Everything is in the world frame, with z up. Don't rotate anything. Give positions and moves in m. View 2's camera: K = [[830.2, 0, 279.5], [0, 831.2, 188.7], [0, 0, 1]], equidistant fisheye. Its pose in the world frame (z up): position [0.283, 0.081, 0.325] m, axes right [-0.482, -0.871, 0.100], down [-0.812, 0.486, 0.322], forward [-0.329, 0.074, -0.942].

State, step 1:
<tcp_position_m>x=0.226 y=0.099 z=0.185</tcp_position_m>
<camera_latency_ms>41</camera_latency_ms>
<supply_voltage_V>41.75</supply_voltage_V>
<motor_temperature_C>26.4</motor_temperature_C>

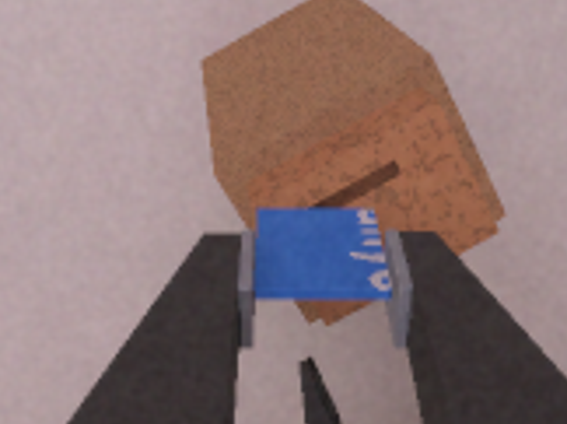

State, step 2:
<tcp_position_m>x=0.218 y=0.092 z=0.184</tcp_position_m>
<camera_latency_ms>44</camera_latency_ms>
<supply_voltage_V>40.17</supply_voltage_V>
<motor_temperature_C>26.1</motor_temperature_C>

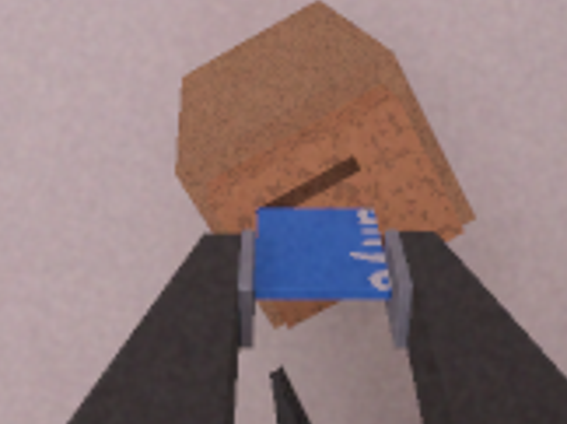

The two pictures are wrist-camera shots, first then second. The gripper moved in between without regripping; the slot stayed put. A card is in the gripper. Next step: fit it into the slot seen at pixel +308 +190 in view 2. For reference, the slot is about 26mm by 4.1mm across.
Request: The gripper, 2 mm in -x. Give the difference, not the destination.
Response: x=-0.002 y=0.000 z=0.000
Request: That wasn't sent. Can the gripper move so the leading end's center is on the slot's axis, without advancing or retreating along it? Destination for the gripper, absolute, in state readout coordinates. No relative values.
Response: x=0.217 y=0.092 z=0.184
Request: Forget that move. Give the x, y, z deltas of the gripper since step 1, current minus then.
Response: x=-0.008 y=-0.007 z=-0.001
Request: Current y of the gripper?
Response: 0.092
